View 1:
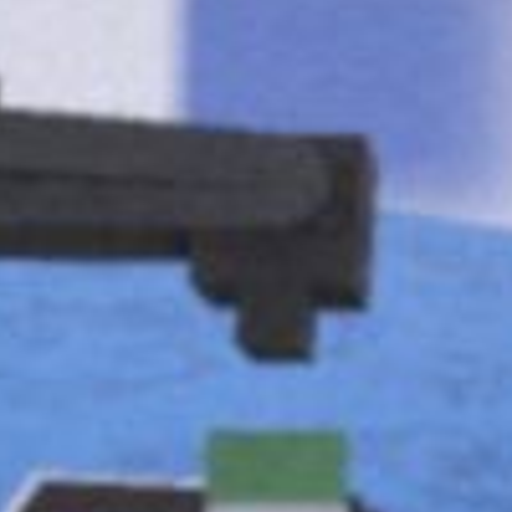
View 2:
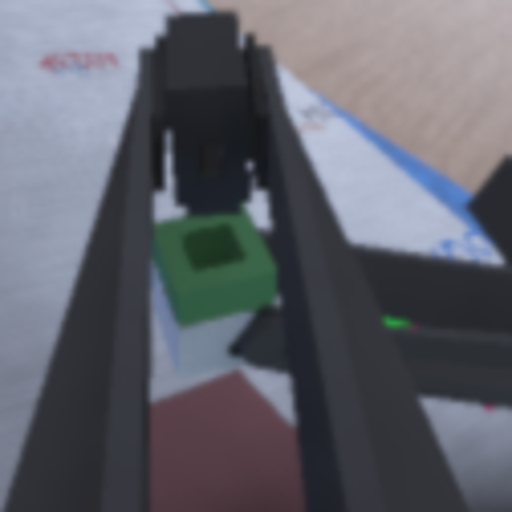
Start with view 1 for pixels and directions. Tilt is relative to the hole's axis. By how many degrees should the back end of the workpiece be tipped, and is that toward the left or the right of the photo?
6°, toward the left.
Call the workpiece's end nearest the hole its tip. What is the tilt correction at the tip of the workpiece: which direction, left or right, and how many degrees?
Right, 6°
